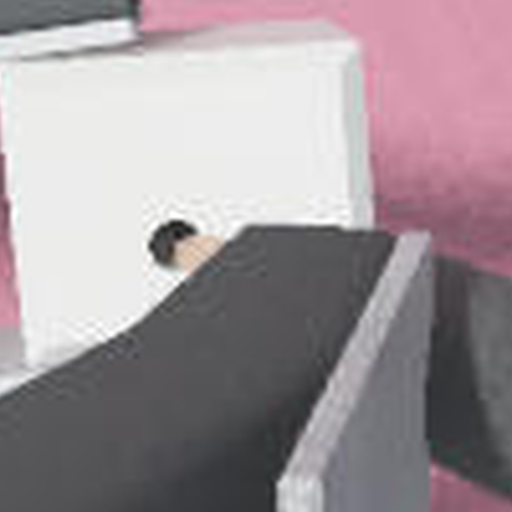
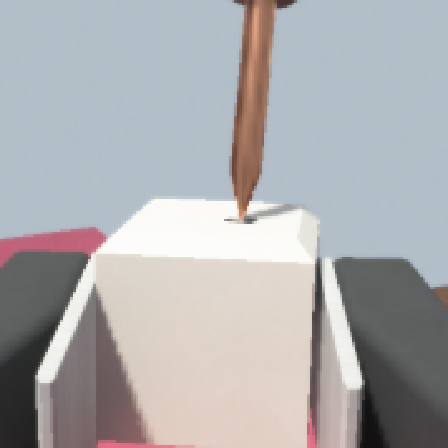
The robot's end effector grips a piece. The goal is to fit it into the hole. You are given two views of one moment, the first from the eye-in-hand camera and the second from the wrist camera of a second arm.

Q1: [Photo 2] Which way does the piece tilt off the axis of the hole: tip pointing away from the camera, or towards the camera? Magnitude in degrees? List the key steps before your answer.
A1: If it were straight, the piece would be seen about 80° from end-on
It's seen about 99° from end-on
Its tail end leans 99 - 80 = 19° away from the camera, so its tip points towards the camera
Answer: Towards, 19°

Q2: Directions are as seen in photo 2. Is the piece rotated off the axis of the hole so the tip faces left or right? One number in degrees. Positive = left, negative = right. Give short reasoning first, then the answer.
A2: Tip at (241, 218)
20 mm back along its center line: (256, 52)
If it were straight, that would be at (246, 43)
The difference has a component of 10.4 px right
At about 8.66 px/mm, that's 10.4 / 8.66 = 1.2 mm
Its tail end leans asin(1.2 / 20) = 3° that way, so its tip points left
Answer: +3
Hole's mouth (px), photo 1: (176, 245)
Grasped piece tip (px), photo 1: (174, 245)
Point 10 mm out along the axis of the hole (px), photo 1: (186, 270)
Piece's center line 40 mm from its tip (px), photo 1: (429, 352)
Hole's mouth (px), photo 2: (241, 220)
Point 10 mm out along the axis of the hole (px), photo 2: (244, 134)
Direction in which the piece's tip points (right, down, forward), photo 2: [-0.09, 0.99, -0.12]
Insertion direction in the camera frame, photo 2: [-0.03, 0.98, 0.20]
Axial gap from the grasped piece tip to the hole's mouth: 0.2 mm
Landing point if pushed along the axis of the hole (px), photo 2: (241, 220)
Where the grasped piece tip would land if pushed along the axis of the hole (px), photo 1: (174, 245)

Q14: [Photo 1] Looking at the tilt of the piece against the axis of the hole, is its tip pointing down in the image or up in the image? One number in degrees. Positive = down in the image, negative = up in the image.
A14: -1

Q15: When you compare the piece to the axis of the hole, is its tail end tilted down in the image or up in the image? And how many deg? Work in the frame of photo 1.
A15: Down, 1°

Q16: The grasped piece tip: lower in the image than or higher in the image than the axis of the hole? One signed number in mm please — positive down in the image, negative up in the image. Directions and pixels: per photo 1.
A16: 0.0

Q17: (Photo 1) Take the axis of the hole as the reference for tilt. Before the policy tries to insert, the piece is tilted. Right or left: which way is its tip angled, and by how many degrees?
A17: Left, 19 degrees

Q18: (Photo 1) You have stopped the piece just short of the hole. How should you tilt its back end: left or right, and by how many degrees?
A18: Left, 19°
